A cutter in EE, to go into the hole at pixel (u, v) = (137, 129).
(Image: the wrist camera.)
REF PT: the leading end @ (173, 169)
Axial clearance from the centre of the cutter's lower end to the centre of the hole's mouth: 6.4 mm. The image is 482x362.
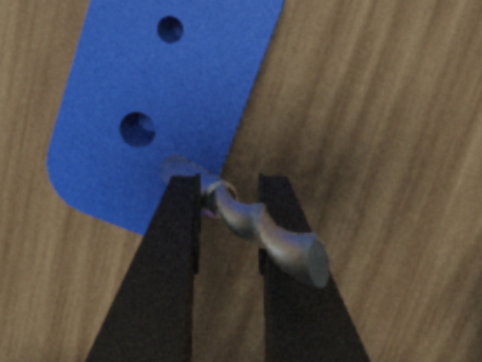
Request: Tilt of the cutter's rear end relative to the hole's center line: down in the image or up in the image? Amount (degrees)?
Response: Up, 4 degrees

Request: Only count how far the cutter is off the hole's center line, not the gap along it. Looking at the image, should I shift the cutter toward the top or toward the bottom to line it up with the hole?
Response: Shift it toward the top of the image.

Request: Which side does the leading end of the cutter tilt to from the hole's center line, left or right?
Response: Left

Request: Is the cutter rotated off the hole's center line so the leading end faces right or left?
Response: Left
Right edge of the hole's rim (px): (155, 130)
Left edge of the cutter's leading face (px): (161, 170)
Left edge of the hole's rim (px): (119, 129)
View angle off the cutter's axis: 21 degrees
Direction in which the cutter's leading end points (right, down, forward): [-0.38, -0.20, 0.90]
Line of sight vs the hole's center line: 19 degrees
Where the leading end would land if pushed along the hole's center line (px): (179, 161)
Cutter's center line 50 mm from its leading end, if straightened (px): (105, 271)
